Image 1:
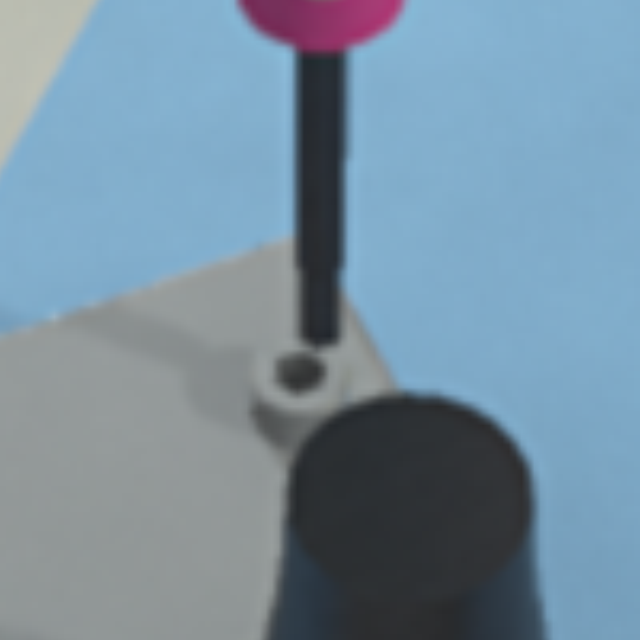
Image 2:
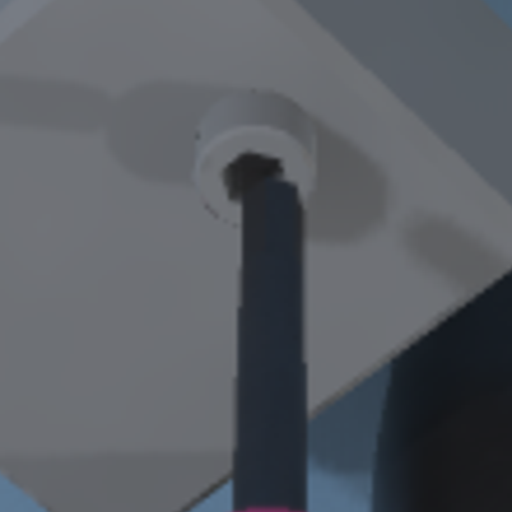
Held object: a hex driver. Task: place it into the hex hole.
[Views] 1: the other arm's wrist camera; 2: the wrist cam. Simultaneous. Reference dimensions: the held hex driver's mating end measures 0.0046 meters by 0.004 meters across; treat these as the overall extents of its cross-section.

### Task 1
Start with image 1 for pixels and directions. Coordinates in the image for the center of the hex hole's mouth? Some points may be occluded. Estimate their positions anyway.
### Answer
(299, 372)

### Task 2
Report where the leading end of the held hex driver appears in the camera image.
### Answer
(319, 333)

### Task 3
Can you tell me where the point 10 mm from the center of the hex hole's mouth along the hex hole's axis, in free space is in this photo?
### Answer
(298, 302)

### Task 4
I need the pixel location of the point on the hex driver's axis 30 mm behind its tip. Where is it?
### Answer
(320, 106)

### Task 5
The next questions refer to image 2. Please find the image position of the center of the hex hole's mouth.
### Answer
(254, 180)

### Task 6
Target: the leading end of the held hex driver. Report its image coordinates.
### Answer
(273, 200)

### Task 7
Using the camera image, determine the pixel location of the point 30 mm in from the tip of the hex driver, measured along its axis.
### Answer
(270, 456)

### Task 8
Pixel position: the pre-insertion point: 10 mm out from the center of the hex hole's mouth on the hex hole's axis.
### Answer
(251, 255)

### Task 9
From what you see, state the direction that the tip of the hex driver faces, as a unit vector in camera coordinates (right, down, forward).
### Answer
[-0.01, -0.45, 0.89]

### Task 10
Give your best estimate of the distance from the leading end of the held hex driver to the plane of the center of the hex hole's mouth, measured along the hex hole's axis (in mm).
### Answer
4.8 mm

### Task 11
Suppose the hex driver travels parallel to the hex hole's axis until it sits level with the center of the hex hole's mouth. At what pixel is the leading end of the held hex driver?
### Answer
(274, 165)

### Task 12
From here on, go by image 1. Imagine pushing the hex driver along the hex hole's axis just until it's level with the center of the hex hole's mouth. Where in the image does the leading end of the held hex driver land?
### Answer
(319, 366)

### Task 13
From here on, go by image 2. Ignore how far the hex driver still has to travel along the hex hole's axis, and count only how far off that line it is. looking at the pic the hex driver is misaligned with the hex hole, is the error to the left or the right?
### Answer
to the right

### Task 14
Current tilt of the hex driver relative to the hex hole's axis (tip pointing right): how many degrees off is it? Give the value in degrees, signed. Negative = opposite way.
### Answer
0

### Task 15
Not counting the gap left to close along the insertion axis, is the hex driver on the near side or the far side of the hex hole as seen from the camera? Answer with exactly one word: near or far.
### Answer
near

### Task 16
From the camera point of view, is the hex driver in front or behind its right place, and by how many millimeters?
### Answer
In front, 1.3 mm
